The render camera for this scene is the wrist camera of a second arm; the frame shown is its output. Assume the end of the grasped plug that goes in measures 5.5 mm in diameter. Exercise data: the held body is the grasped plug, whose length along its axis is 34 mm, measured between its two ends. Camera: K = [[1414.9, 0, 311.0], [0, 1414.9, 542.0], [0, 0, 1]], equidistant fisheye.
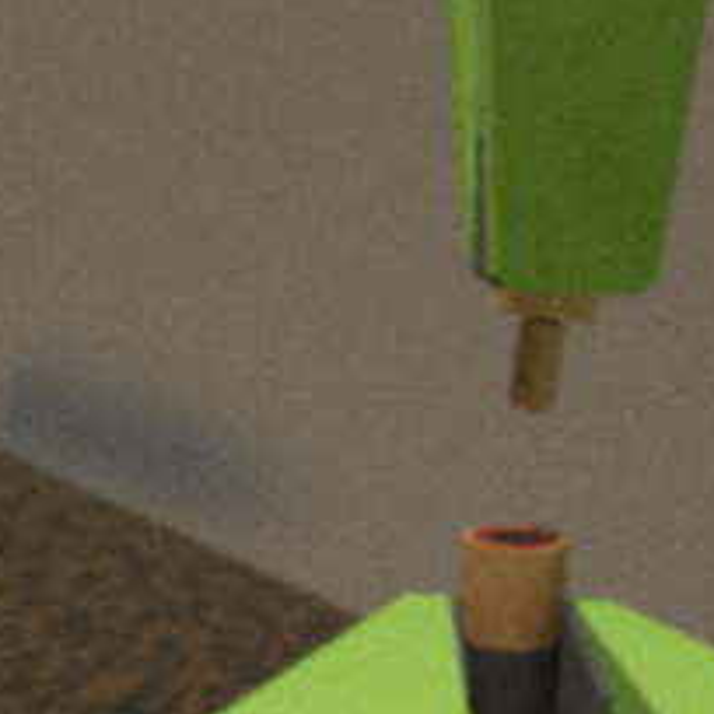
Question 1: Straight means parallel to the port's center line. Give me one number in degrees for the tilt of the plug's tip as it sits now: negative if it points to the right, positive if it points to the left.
+4°

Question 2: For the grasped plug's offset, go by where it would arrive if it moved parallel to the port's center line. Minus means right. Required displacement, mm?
0.9 mm
